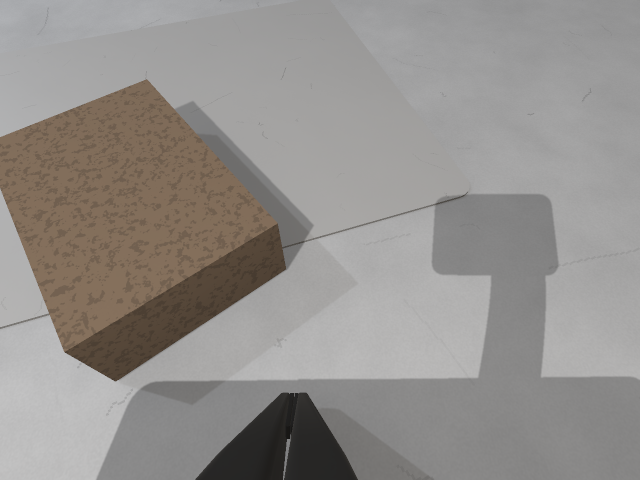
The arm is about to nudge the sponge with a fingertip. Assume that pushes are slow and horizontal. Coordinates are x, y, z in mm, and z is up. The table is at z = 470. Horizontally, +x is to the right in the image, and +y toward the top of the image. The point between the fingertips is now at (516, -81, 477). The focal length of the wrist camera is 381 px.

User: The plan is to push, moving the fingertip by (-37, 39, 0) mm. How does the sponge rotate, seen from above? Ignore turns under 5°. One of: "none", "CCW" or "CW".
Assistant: none
